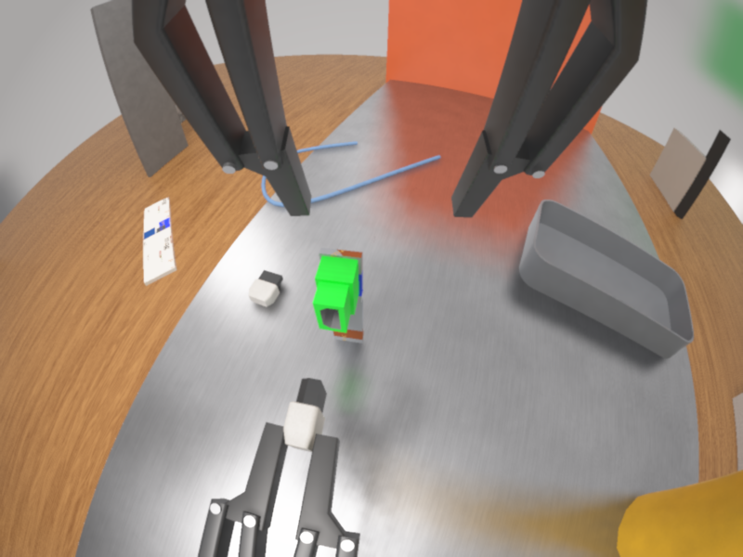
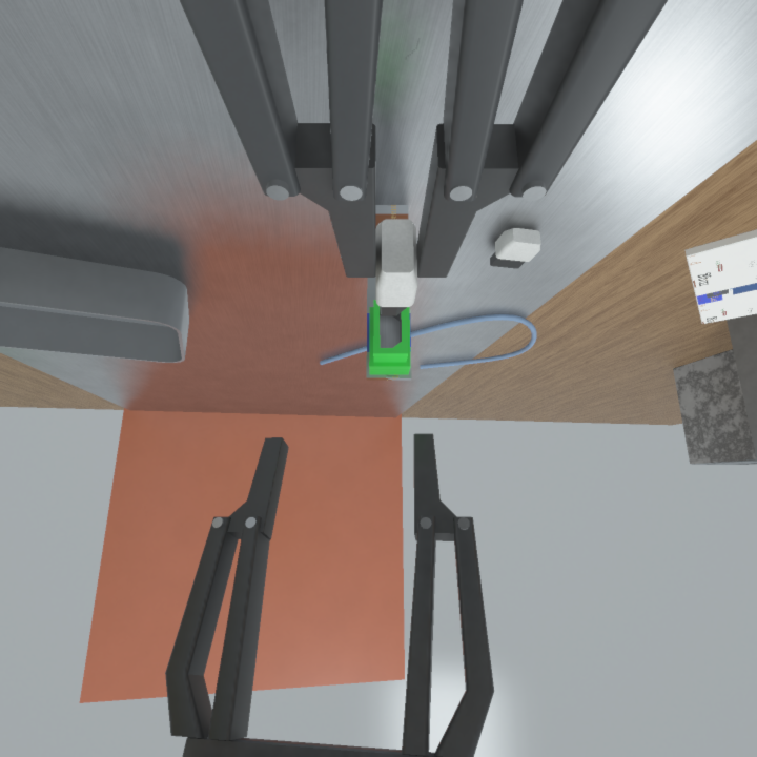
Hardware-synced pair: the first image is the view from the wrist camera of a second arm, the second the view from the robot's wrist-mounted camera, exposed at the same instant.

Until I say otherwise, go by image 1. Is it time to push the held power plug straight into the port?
Yes. It's lined up and straight, so slide it straight in.
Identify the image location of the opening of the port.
x=330, y=318
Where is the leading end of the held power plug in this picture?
x=314, y=385
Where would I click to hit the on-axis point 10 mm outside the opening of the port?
x=326, y=336
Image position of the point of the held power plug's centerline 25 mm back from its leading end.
x=302, y=438
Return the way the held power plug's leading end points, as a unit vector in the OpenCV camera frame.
[0.15, -0.79, 0.60]
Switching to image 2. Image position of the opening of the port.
x=390, y=326
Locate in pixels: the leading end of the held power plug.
x=393, y=290
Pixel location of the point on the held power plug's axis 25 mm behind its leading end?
x=396, y=253
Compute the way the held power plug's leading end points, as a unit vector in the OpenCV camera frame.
[0.00, 0.24, 0.97]
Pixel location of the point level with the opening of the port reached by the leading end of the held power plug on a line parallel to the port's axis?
x=390, y=326
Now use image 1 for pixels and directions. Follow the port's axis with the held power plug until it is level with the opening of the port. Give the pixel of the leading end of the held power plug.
x=330, y=318
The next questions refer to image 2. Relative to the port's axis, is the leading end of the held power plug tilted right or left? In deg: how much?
0°
